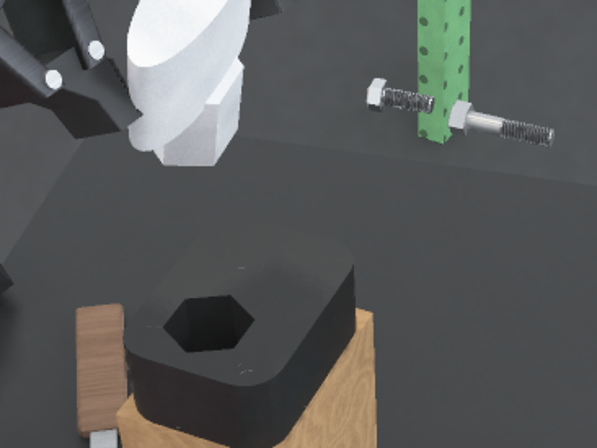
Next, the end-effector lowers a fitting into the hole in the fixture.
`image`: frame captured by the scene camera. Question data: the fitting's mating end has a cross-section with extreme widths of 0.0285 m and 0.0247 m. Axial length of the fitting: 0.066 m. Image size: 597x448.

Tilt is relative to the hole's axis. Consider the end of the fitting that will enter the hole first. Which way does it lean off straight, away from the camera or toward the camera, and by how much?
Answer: Away from the camera, 21.7°
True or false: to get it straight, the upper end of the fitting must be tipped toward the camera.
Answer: False
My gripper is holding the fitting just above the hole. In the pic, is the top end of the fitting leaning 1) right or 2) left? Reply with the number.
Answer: 1
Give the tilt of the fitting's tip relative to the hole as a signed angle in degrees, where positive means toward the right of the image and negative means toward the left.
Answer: -5.6°
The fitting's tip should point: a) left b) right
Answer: b
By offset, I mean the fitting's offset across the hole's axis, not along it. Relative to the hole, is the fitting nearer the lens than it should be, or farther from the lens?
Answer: Farther
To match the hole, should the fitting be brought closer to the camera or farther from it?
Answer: Closer
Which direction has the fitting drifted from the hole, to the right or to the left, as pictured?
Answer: It has drifted to the right.
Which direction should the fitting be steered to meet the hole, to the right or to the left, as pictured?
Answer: It should be steered to the left.
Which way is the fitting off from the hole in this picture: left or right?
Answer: right
